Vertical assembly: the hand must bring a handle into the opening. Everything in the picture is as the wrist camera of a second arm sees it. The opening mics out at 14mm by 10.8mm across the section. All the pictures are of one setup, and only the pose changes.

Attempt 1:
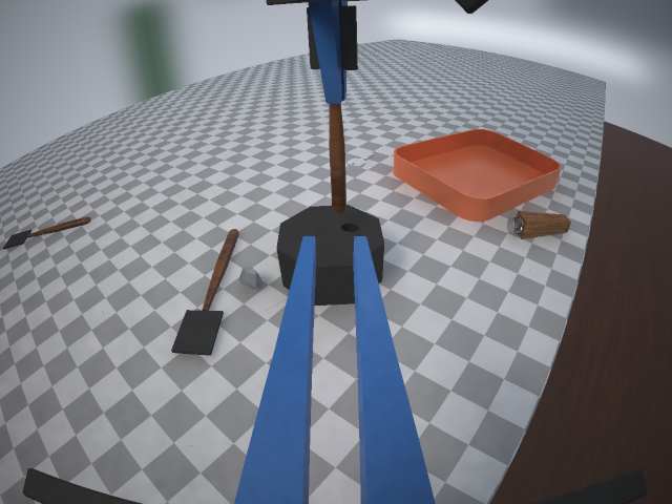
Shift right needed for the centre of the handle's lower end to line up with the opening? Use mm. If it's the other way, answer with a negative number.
+8
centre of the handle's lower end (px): (339, 210)

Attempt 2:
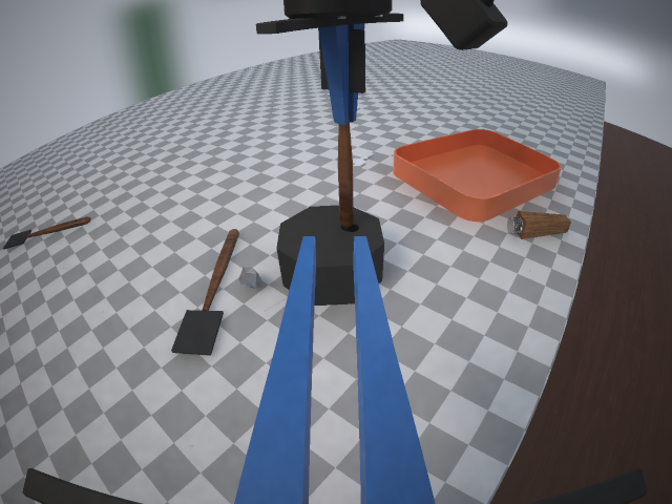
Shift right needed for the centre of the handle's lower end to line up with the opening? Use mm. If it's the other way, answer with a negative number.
+2
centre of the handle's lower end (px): (346, 225)

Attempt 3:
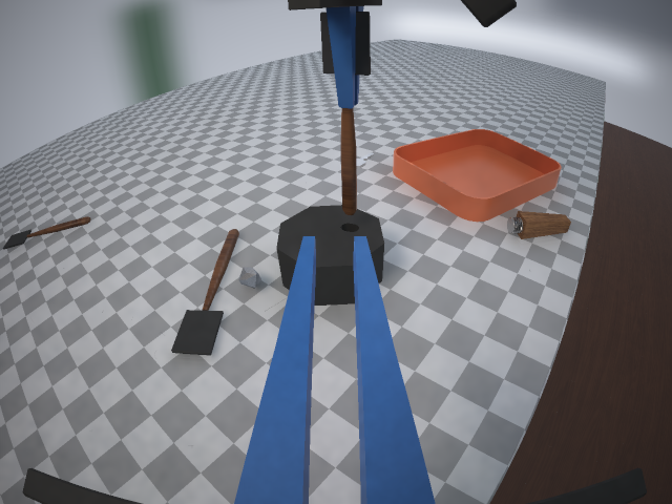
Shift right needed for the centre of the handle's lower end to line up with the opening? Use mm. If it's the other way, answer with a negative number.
0
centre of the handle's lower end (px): (349, 213)

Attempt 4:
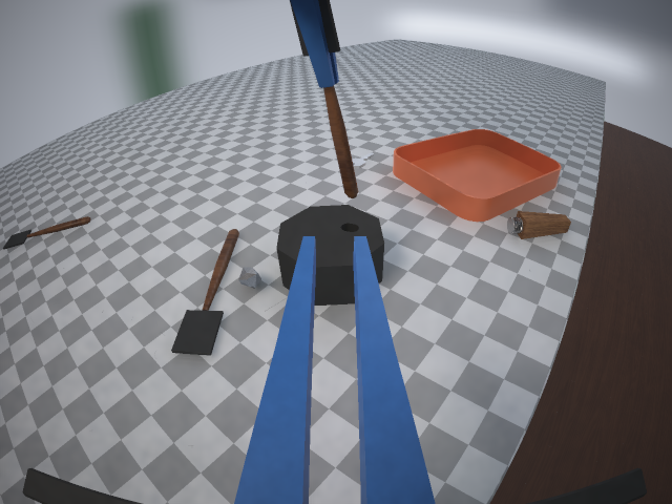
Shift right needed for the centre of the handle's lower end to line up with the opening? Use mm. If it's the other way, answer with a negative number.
-2
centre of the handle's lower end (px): (352, 196)

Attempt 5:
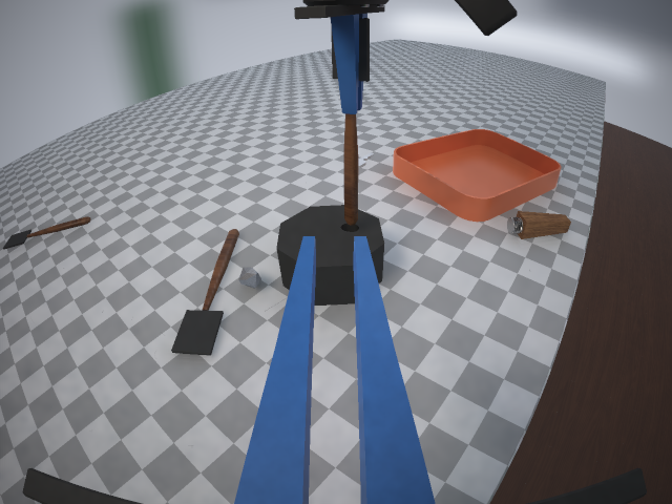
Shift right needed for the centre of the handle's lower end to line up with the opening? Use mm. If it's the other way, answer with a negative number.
-1
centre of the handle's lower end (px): (351, 223)
